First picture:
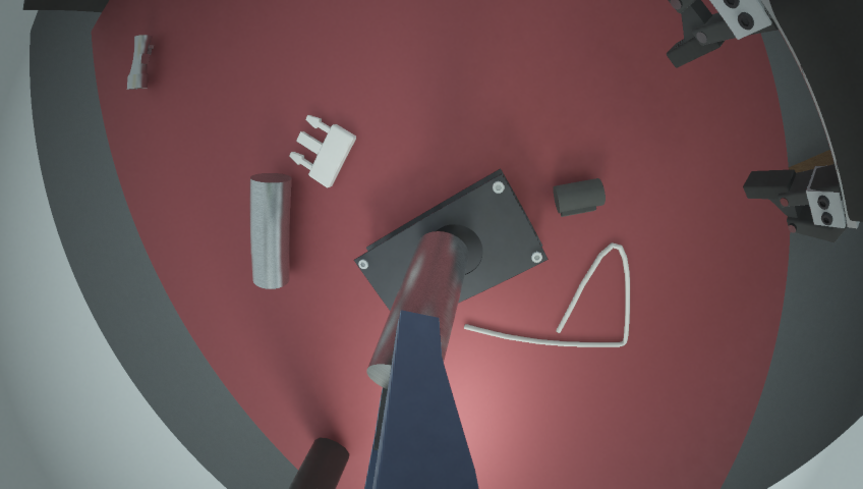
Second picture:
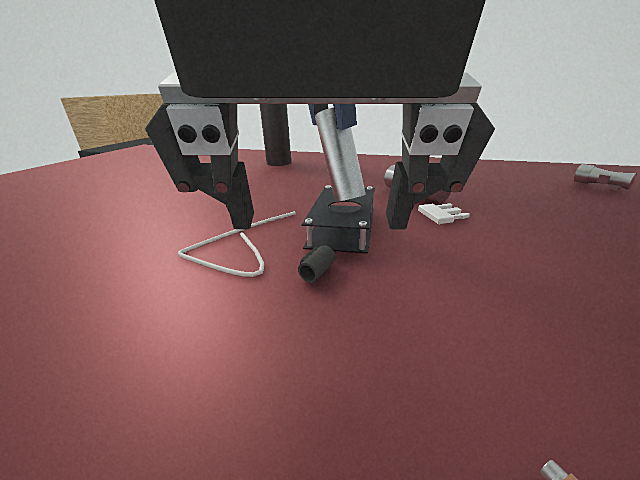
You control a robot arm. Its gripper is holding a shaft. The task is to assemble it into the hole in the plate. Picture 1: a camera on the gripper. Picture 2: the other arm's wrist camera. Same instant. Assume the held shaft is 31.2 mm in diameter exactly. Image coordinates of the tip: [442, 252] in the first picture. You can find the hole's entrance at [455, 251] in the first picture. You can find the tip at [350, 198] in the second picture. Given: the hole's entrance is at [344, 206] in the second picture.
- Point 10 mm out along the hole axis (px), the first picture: [453, 257]
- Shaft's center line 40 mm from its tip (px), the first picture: [425, 305]
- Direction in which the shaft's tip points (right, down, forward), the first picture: [0.24, -0.65, 0.72]
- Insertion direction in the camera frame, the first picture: [0.17, -0.34, 0.92]
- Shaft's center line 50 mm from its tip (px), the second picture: [338, 147]
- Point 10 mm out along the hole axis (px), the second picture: [344, 196]
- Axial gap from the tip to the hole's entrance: 6.9 mm
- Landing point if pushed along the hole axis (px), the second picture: [350, 204]
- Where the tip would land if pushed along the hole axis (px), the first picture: [444, 248]

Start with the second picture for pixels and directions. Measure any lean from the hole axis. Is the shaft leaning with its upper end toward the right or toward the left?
Its upper end is leaning toward the left.

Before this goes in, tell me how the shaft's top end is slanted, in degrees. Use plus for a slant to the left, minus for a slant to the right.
+13.4°

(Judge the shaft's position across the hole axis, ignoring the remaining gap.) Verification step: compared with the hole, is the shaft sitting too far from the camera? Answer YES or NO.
YES

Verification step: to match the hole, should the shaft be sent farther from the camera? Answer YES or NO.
NO

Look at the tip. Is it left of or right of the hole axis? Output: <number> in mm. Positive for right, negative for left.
+5.4

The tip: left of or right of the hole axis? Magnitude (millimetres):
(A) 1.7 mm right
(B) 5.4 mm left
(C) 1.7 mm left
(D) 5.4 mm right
D

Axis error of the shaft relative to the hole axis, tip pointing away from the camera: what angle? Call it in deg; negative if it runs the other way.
-17.1

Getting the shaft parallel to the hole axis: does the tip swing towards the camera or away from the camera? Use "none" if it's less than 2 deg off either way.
Away

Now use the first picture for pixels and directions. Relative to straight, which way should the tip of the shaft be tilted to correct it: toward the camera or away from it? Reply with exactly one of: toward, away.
away

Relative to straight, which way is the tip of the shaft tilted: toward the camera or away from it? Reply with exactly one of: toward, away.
toward
